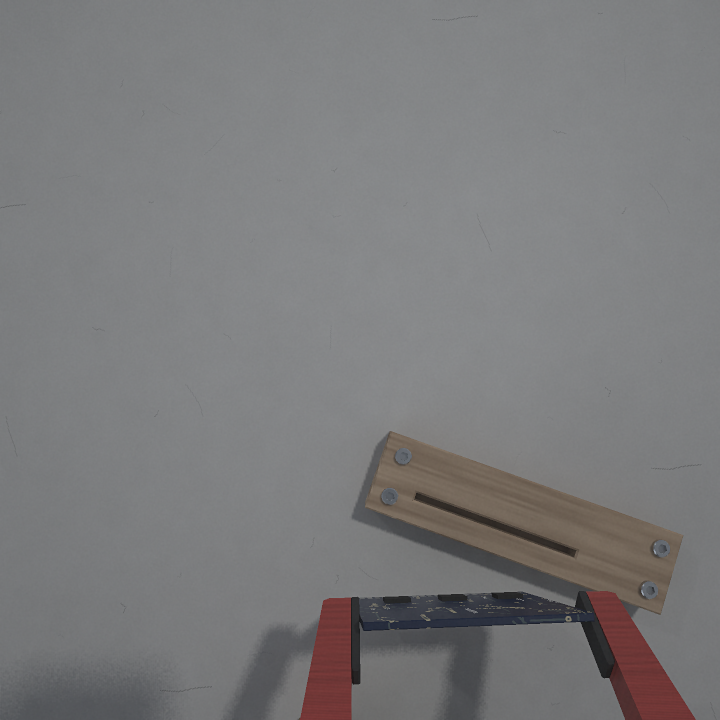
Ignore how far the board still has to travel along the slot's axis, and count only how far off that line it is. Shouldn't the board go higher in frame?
Yes

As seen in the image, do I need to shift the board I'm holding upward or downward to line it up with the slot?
upward

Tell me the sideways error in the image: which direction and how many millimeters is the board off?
Left, 16.5 mm

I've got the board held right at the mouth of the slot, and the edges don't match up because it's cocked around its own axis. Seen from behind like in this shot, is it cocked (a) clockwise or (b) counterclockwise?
b

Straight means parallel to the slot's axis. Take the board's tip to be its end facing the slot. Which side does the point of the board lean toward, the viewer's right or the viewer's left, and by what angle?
The viewer's left, 4.0°

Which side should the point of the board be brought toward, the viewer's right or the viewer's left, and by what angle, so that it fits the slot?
The viewer's right, 4.0°

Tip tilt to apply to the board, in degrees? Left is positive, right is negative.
-4.0°

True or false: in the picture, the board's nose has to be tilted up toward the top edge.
True

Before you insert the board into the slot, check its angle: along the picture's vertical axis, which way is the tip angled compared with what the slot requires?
Down

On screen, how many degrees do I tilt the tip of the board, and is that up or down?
10.2°, up
